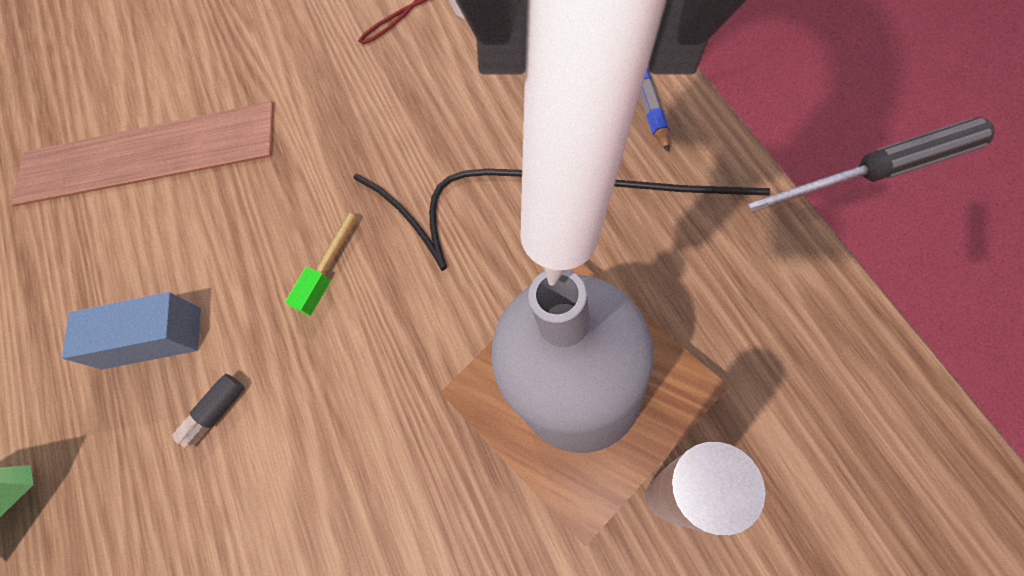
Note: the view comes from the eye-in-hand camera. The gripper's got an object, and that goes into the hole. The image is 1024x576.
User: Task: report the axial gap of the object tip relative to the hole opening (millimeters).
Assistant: 2.7 mm

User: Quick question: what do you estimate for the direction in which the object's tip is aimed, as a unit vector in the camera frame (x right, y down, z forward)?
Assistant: [0.00, 0.41, 0.91]

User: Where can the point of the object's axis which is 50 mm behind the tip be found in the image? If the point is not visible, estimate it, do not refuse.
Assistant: (567, 178)

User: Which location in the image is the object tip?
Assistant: (552, 282)

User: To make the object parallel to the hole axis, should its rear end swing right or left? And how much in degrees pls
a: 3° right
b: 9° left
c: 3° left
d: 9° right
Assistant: b

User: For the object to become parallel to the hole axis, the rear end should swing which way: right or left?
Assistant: left

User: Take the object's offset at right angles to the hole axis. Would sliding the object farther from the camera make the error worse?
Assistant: Yes

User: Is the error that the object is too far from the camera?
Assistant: Yes

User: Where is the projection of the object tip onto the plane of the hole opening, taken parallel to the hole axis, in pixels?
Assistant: (553, 285)

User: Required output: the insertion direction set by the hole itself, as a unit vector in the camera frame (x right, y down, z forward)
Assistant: [0.15, 0.35, 0.92]

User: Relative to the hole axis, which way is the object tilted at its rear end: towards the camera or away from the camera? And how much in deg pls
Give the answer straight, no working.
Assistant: away, 1°

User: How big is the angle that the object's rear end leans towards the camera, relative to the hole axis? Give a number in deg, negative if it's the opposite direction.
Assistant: -1

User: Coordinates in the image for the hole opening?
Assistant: (557, 294)

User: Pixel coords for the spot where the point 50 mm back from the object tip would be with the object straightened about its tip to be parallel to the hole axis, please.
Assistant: (530, 191)
